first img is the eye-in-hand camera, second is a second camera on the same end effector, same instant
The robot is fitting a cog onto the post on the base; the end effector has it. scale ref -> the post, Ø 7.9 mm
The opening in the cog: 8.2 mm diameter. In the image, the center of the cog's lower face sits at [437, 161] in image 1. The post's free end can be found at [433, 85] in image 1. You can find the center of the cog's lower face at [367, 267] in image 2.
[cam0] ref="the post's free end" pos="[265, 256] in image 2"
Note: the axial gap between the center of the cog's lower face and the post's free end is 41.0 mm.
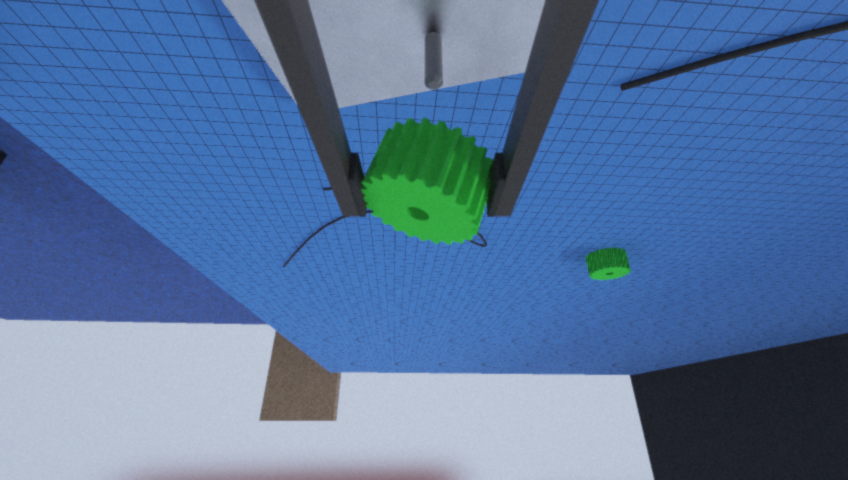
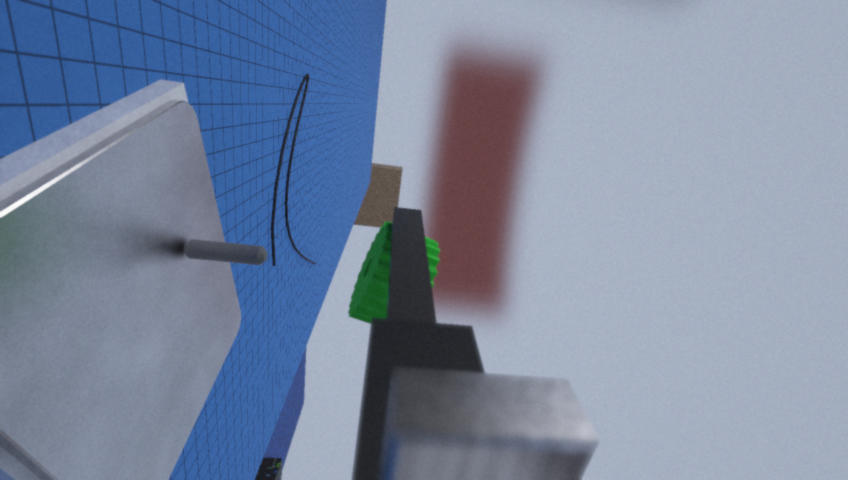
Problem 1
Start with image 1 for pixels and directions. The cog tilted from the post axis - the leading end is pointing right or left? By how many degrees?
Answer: 18° right
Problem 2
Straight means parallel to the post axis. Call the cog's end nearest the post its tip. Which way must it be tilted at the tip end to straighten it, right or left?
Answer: left
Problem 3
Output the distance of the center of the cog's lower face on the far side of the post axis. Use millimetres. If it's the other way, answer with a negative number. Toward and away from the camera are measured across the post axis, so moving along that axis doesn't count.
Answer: -2.7
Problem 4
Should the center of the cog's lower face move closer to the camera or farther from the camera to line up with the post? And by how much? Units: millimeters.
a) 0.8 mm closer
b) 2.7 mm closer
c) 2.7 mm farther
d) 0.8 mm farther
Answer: c
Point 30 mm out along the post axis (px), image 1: [434, 142]
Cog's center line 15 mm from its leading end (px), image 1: [424, 195]
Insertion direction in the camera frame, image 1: [0.00, -0.89, 0.45]
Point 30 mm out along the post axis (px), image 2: [341, 263]
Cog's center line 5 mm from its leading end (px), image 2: [379, 271]
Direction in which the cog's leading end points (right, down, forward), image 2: [-0.89, -0.37, -0.25]
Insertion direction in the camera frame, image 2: [-0.99, -0.11, -0.11]
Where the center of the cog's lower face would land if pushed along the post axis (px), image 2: [263, 257]
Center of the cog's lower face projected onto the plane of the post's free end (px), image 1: [436, 79]
